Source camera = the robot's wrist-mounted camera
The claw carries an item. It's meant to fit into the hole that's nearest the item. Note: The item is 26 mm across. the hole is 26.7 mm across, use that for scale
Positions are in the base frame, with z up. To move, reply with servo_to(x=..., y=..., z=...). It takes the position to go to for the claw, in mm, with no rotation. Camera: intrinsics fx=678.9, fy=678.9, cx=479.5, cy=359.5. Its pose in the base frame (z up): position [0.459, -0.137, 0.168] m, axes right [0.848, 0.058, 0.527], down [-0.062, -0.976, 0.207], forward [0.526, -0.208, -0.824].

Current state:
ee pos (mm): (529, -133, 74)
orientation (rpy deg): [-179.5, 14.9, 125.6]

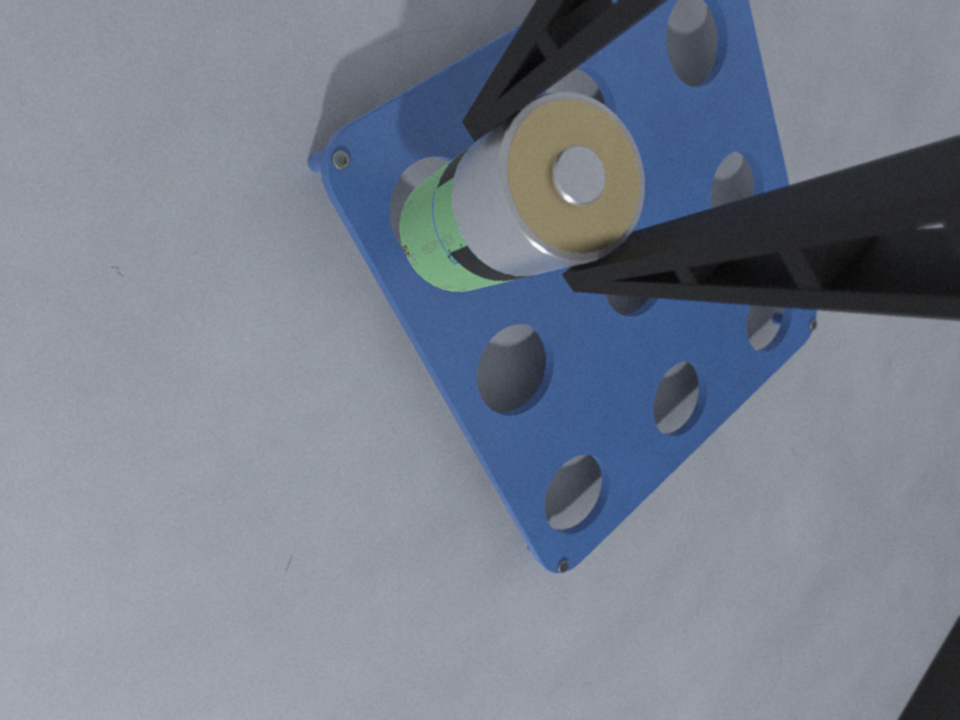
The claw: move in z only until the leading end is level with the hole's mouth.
servo_to(x=529, y=-133, z=53)
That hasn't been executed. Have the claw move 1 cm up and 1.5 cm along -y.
servo_to(x=529, y=-148, z=84)
